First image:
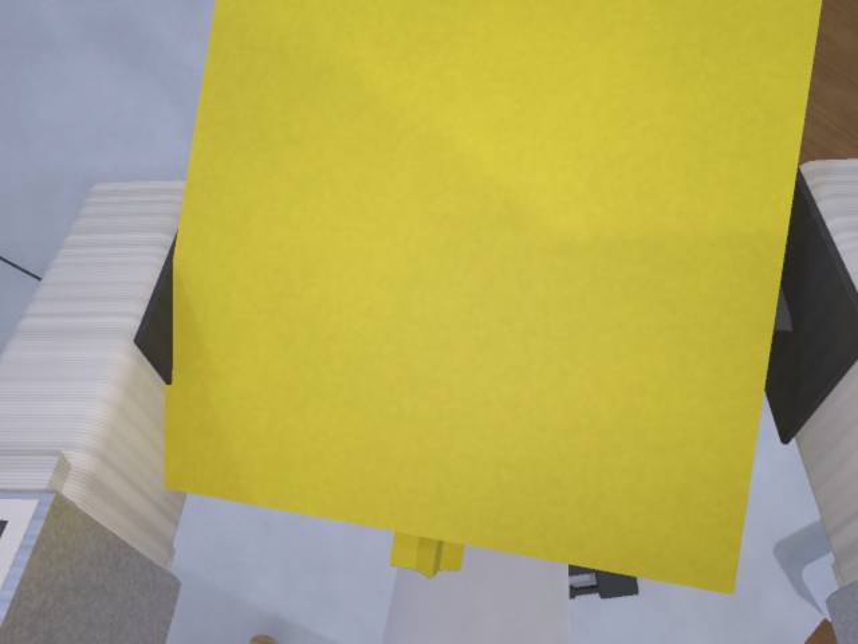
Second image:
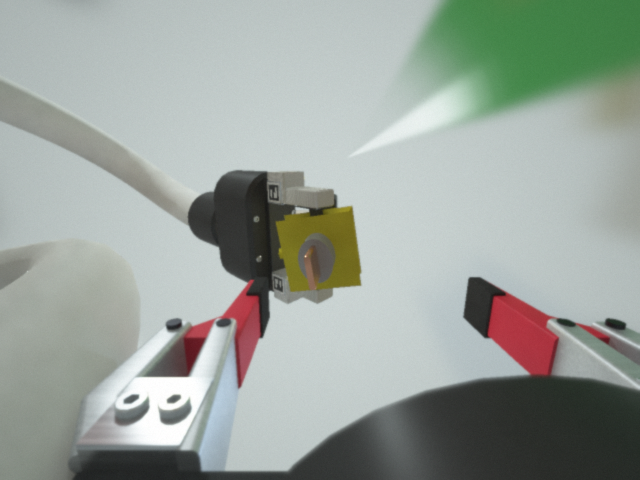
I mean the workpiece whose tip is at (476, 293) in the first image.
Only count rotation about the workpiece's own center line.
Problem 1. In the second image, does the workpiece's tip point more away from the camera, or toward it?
toward
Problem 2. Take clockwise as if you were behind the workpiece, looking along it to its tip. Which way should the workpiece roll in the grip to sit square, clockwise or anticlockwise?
anticlockwise
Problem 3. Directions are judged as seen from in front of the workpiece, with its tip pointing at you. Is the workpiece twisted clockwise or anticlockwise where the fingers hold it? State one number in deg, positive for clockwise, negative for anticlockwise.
-9.4
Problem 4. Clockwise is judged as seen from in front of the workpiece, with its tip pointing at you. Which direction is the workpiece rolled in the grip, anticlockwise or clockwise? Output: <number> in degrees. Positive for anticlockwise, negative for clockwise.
9.4
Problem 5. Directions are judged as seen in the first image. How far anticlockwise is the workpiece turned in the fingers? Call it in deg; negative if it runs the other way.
-9.4
